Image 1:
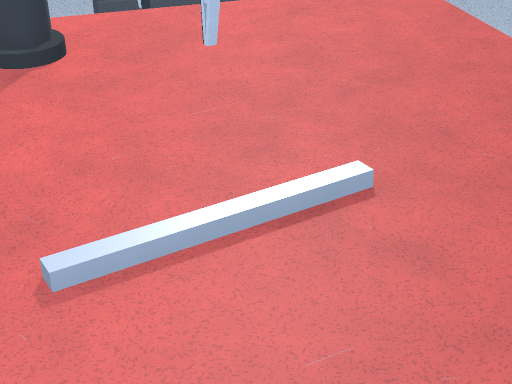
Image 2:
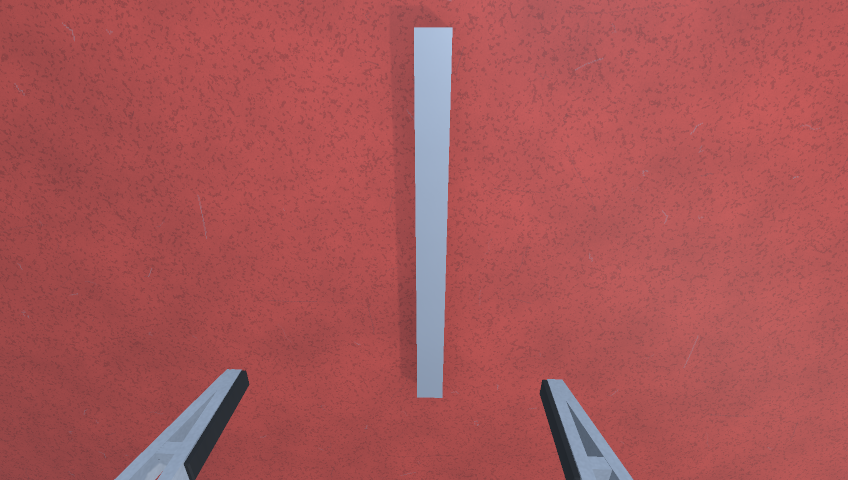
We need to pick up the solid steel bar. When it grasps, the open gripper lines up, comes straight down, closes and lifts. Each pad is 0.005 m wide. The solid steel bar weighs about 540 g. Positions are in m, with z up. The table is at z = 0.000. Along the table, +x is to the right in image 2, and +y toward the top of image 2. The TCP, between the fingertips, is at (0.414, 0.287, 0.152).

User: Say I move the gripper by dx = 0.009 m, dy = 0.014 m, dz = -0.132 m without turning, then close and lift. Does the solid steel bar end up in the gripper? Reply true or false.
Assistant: false

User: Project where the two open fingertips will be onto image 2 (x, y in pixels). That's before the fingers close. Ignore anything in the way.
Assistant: (358, 188) and (503, 191)

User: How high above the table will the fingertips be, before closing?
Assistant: 0.020 m
